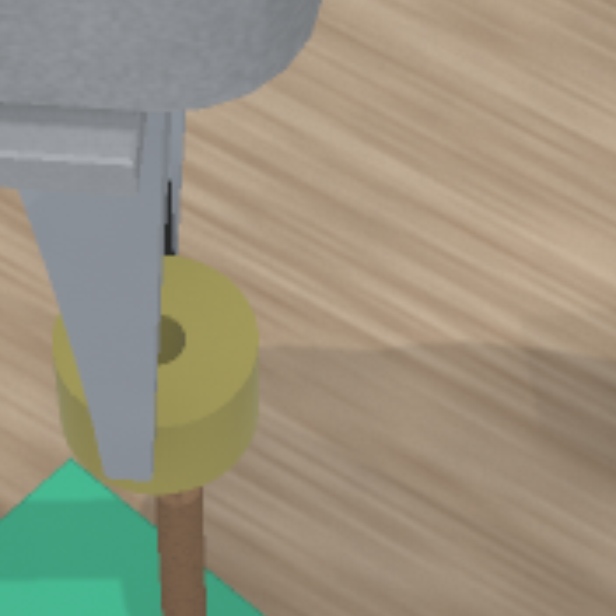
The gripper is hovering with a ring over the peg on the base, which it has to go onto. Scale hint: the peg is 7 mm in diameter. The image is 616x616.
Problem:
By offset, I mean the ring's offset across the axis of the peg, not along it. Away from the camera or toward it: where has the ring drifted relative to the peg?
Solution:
Toward it

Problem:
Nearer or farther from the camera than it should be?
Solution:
nearer

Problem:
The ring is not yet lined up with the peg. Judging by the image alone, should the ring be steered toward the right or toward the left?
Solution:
Toward the right
